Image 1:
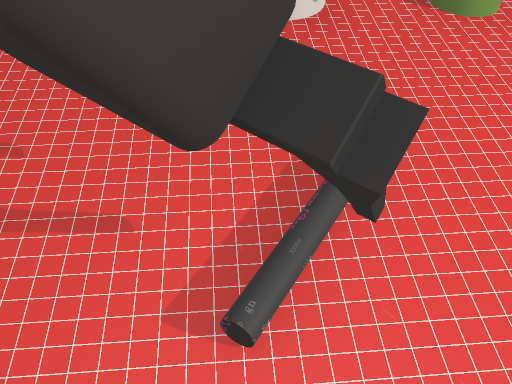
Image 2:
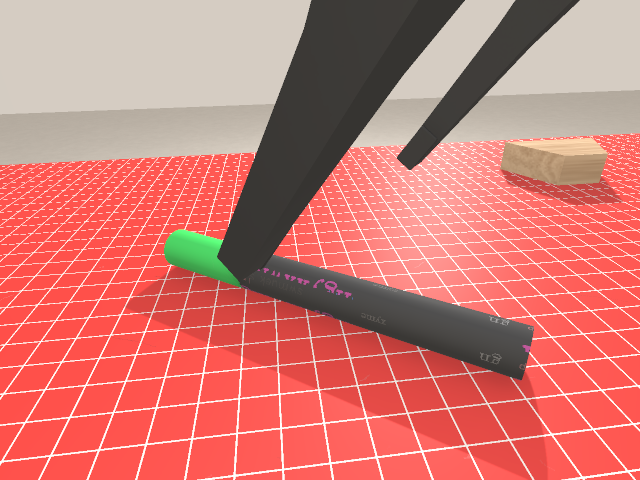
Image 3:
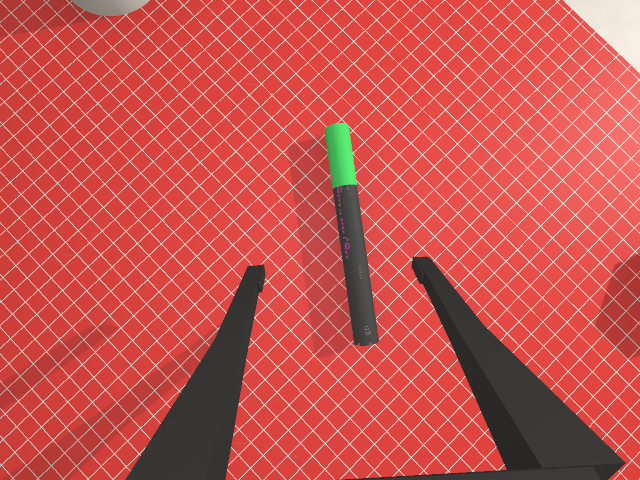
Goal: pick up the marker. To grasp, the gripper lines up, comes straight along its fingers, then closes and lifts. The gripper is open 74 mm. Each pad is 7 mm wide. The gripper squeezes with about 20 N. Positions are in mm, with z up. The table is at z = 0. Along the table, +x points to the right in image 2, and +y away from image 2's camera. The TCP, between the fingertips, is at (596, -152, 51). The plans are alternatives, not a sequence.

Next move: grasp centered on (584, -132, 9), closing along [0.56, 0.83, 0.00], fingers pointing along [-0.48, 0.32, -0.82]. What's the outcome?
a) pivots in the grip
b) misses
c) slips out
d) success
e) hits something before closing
d

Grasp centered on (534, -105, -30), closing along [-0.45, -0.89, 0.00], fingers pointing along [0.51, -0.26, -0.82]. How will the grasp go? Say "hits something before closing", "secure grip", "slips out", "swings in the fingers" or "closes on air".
hits something before closing

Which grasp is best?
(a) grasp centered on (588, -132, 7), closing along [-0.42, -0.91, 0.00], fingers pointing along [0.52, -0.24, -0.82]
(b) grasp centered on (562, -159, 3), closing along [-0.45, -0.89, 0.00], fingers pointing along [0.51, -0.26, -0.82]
(a)

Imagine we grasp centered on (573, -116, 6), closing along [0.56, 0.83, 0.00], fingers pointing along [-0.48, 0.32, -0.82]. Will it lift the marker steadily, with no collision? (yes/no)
yes

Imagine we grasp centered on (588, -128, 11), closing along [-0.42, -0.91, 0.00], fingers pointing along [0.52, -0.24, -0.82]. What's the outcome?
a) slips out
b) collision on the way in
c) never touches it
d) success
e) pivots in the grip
d

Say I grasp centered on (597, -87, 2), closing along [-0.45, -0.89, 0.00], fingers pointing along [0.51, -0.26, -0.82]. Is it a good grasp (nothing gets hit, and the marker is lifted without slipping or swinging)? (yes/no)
no

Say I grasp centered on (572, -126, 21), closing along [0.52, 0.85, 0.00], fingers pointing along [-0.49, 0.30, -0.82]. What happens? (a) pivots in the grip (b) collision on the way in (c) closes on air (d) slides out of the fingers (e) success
c

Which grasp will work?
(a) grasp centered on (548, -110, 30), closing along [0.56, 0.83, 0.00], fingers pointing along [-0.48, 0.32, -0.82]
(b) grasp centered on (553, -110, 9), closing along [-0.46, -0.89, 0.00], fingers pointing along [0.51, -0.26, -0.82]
(b)
